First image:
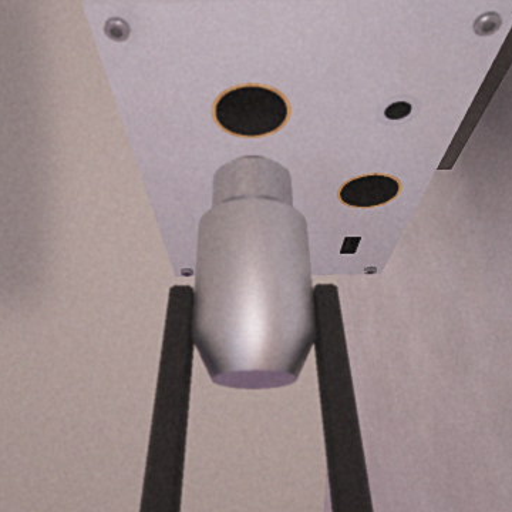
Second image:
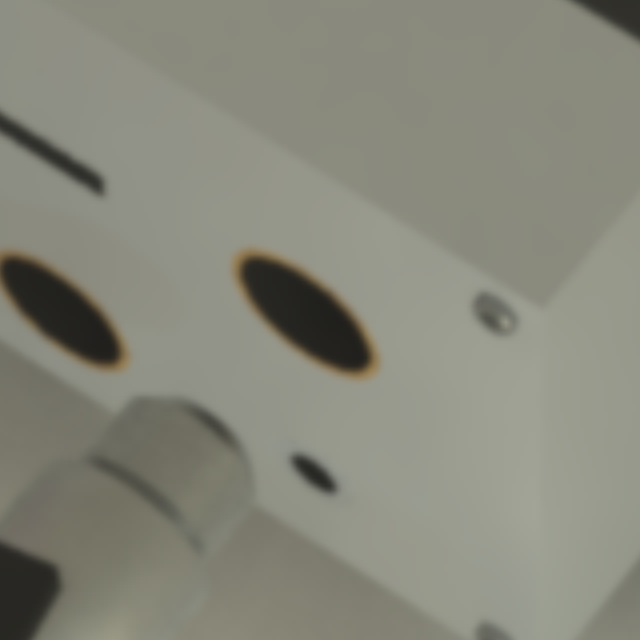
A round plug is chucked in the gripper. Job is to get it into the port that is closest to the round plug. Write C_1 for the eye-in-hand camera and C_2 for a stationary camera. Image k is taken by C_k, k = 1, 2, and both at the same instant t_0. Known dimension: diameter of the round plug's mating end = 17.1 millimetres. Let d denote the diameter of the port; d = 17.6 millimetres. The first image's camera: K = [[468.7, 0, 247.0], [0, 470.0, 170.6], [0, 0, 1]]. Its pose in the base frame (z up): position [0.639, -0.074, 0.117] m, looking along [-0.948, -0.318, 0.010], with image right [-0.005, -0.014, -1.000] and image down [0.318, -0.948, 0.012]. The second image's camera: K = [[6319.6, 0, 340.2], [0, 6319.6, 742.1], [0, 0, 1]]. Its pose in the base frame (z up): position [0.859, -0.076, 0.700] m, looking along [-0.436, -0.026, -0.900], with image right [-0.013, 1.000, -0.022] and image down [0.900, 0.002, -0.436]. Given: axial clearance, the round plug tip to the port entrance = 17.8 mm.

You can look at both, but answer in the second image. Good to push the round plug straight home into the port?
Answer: Yes. It's lined up and straight, so guide it straight in.

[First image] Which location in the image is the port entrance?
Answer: [251, 112]

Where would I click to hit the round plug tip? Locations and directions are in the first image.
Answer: [251, 171]

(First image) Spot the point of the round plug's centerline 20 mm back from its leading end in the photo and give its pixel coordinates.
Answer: [252, 254]

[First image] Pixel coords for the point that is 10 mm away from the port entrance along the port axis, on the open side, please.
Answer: [251, 144]

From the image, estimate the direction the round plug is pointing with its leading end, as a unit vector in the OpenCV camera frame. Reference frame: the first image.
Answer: [0.00, -0.81, 0.59]

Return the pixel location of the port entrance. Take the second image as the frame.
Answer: [305, 314]

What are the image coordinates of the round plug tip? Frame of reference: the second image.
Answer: [206, 435]

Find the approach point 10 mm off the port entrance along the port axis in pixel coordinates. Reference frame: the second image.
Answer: [249, 381]

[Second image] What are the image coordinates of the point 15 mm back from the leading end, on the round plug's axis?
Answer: [119, 537]

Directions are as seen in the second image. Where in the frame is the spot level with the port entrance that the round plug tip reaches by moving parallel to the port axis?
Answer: [306, 315]

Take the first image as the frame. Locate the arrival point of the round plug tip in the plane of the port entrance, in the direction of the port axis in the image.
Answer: [251, 112]
